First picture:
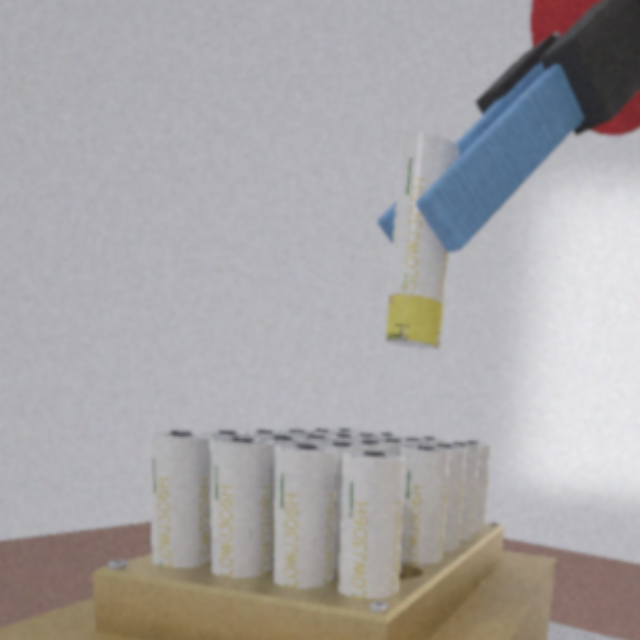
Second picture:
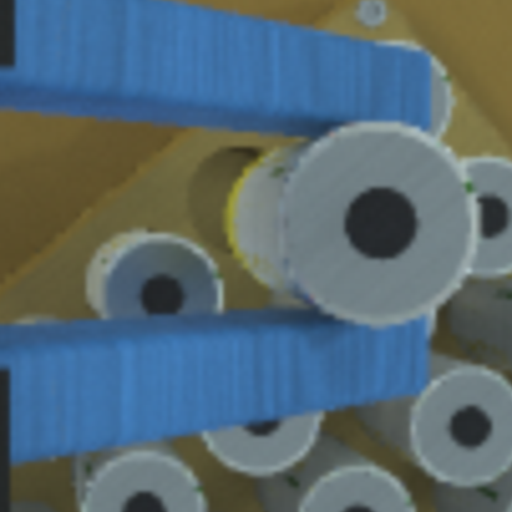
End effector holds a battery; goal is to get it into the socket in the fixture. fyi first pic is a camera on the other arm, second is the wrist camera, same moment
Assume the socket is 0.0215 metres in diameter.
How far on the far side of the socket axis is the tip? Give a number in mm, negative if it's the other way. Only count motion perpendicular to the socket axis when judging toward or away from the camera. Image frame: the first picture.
5.1

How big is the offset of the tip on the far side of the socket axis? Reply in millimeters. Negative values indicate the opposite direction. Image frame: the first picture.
5.1

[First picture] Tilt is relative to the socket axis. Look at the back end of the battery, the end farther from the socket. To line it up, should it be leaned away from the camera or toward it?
Toward it
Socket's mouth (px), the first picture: (396, 571)
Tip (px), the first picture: (412, 344)
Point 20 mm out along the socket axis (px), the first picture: (399, 523)
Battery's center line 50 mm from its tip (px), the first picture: (425, 205)
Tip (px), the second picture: (297, 219)
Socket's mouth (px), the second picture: (240, 200)
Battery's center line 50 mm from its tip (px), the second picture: (350, 222)
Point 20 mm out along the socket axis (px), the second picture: (255, 199)
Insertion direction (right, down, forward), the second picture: [-0.17, 0.01, 0.99]
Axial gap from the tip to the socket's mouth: 88.8 mm
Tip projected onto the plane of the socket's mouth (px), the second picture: (222, 219)
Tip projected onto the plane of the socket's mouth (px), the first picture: (400, 568)

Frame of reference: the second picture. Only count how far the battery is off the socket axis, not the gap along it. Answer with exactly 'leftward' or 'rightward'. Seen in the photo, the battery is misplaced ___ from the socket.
leftward

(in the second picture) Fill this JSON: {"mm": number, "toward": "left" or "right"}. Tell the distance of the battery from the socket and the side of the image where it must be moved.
{"mm": 3.8, "toward": "right"}
